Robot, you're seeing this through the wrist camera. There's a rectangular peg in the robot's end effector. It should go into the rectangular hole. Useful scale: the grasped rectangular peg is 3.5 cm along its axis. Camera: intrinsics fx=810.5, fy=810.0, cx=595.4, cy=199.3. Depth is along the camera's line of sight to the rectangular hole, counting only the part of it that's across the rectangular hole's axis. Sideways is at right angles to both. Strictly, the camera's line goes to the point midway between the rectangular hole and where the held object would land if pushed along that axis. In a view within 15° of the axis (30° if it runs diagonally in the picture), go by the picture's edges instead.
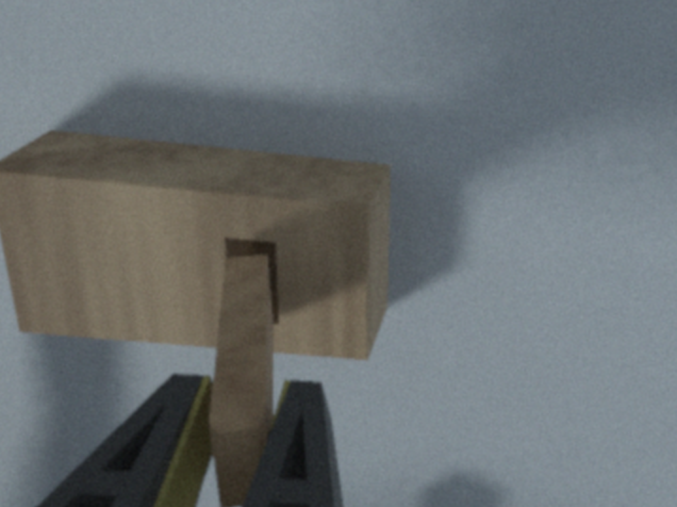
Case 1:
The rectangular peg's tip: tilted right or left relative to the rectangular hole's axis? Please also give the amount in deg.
Left, 15°

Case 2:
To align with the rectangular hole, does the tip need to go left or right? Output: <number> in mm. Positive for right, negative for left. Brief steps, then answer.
Tip at (250, 290), rectangular hole at (252, 282)
Gap along the axis ≈ 1.8 mm
Pushed straight in, it lands at (254, 284)
Its miss has a component of 2.8 px right
Scale that way ≈ 7.41 px/mm
Offset = 2.8 / 7.41 = 0.4 mm
So: -0.4

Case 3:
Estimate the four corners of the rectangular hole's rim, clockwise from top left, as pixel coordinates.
(224, 237), (275, 242), (279, 324), (230, 320)

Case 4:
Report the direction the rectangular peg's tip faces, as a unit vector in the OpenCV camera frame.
[-0.33, -0.43, 0.84]

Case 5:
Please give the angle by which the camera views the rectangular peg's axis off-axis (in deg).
32°
